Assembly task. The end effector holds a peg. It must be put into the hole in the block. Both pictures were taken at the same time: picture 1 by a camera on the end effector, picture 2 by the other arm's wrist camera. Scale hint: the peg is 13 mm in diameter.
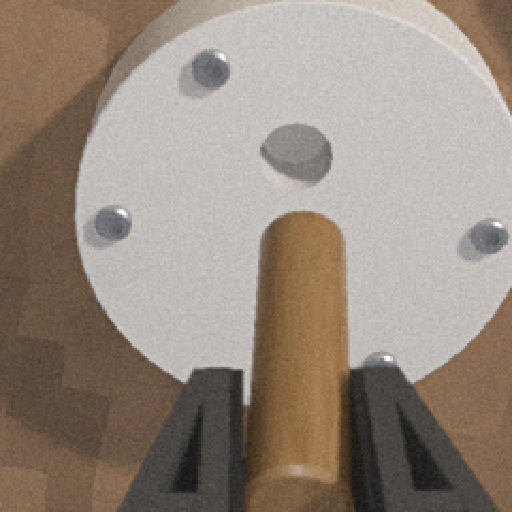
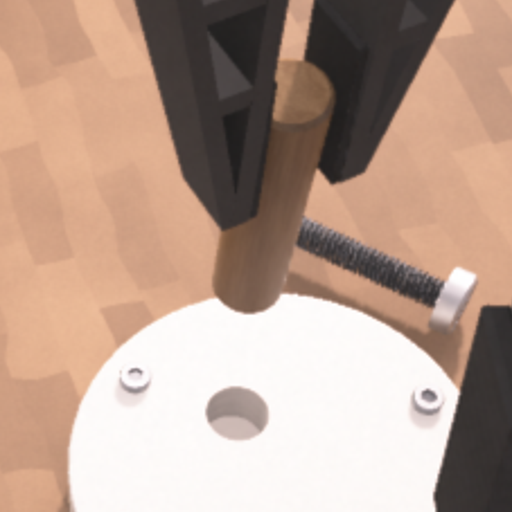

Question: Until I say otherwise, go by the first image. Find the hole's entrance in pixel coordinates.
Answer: [295, 157]
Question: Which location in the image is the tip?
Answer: [302, 244]
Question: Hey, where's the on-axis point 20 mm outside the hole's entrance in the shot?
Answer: [299, 207]
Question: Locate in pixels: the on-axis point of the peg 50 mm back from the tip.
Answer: [297, 479]
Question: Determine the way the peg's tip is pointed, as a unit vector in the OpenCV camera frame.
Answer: [0.04, -0.62, 0.78]
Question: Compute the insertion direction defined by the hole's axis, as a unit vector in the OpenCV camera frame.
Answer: [0.00, -0.54, 0.84]
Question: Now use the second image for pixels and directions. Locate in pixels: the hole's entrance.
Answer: [237, 413]
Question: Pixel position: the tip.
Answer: [247, 285]
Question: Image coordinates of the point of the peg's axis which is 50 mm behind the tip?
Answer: [286, 113]
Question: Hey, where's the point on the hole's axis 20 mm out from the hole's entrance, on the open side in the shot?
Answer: [247, 360]
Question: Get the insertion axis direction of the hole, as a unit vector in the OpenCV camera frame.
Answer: [-0.03, 0.46, 0.89]
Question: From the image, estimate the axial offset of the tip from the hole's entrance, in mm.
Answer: 39.9 mm
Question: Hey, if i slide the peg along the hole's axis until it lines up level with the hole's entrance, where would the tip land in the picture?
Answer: [228, 399]
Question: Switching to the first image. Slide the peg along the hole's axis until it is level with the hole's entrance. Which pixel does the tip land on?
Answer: [295, 138]
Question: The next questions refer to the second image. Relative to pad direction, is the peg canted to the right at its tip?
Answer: Yes
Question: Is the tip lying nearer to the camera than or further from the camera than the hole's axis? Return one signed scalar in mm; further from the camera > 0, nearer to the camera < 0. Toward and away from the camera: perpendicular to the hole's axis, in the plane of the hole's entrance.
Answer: 2.9
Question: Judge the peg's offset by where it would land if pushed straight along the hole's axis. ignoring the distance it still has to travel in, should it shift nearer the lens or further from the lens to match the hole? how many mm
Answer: nearer the lens, 2.9 mm
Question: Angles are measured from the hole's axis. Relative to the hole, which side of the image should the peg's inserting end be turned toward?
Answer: Right
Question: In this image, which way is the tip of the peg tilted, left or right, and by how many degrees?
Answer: Left, 2 degrees
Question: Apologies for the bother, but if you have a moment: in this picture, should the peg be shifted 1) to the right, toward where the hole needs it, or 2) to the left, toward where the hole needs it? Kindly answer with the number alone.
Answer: 1
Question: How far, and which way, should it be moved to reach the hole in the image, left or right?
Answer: 2.4 mm right
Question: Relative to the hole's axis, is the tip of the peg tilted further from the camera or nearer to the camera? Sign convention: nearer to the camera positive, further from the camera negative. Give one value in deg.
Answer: -6
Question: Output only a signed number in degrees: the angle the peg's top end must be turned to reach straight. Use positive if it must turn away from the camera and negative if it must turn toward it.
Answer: 6
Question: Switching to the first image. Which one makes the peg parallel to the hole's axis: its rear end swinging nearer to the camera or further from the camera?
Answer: Nearer
